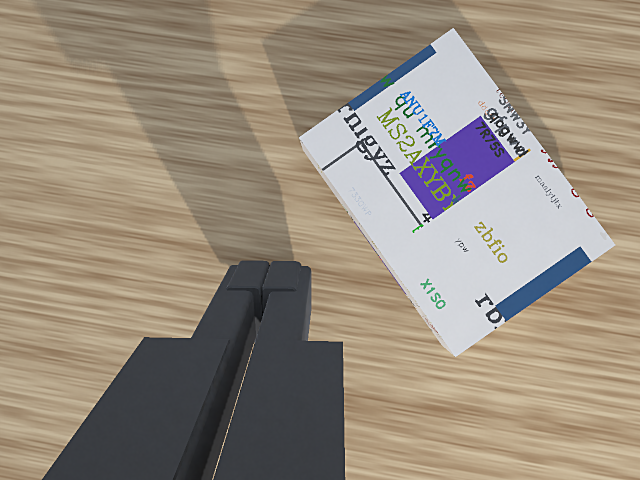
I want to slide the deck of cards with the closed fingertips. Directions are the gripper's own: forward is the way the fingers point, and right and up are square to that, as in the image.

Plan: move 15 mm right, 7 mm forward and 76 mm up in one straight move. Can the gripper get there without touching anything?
Yes

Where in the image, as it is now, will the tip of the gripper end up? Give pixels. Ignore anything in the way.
(309, 67)

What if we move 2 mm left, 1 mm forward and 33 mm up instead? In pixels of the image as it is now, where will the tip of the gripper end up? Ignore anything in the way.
(260, 201)

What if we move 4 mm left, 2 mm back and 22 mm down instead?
(263, 339)

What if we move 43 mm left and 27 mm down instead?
(168, 343)
